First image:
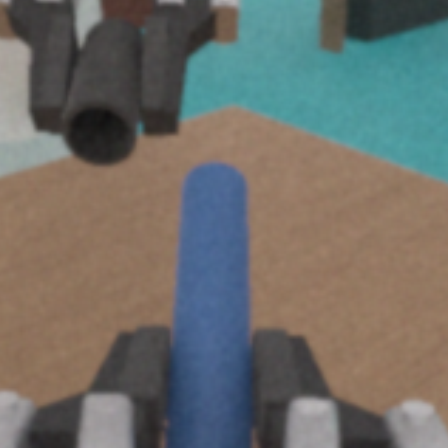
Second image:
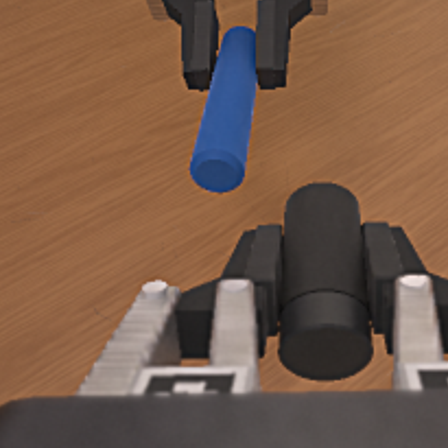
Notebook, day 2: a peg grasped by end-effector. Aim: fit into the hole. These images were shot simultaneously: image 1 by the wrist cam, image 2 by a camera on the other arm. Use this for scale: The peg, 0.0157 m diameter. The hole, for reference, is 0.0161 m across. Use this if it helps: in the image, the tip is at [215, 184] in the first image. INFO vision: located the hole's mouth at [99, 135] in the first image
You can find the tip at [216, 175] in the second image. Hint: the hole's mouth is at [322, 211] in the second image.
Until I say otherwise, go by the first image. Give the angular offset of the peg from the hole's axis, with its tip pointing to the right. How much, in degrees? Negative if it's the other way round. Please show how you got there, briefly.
Tip at [215, 184]
50 mm back along its center line: [211, 339]
If it were straight, that would be at [211, 339]
The difference has a component of 0.4 px to the left
At about 5.08 px/mm, that's 0.4 / 5.08 = 0.1 mm
Its back end leans asin(0.1 / 50) = 0° that way
=> 0
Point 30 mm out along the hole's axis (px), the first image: [84, 209]
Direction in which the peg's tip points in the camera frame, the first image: [0.02, -0.75, 0.67]
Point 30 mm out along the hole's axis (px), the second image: [320, 144]
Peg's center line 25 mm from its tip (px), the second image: [225, 127]
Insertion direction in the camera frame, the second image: [0.00, 0.66, -0.75]
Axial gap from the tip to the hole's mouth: 17.9 mm
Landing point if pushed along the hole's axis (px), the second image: [208, 217]
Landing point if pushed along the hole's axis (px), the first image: [215, 141]
